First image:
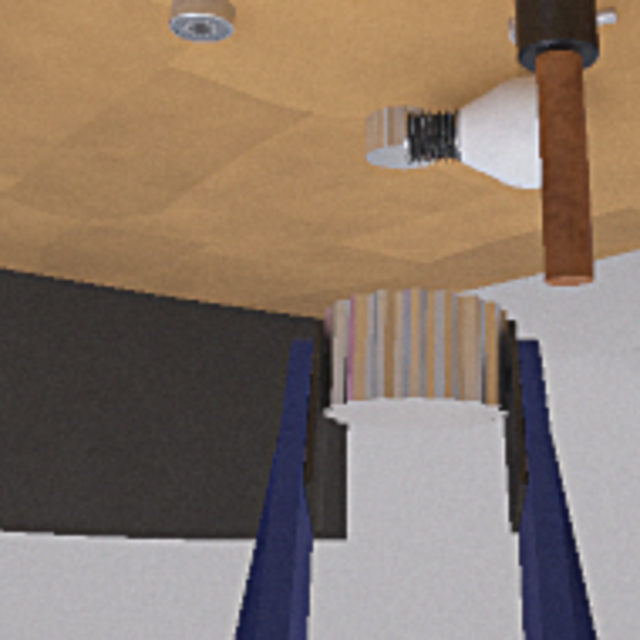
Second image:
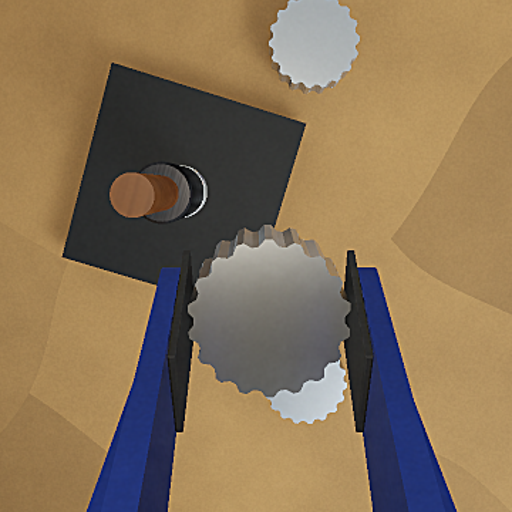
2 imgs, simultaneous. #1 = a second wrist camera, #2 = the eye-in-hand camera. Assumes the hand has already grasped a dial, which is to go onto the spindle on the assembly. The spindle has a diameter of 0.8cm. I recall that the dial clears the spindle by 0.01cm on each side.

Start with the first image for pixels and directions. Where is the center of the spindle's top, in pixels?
[569, 281]
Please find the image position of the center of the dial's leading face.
[416, 315]
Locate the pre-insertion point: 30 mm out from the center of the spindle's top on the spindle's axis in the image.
[575, 472]
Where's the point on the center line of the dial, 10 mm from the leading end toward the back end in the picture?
[415, 385]
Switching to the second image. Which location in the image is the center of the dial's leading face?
[267, 297]
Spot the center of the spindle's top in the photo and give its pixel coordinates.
[132, 195]
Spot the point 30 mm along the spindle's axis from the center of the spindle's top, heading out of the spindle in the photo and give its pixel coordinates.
[93, 198]
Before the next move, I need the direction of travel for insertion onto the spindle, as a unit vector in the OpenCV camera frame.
[0.00, -0.18, 0.98]
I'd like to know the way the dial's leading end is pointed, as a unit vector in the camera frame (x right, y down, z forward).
[-0.01, -0.28, 0.96]
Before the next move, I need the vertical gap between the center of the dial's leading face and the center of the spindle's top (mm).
8.1
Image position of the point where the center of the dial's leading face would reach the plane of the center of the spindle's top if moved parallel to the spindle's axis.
[267, 290]
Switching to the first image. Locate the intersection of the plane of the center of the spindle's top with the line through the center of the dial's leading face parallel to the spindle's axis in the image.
[416, 258]
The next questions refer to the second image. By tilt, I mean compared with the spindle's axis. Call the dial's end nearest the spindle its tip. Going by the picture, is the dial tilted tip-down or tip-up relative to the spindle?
tip-up
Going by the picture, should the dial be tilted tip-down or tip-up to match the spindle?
tip-down
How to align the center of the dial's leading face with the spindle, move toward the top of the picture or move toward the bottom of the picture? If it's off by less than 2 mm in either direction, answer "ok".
Up
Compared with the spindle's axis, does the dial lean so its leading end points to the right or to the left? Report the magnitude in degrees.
0°
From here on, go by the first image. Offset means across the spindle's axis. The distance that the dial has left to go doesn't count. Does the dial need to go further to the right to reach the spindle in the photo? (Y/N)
Y
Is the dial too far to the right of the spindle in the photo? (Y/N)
N
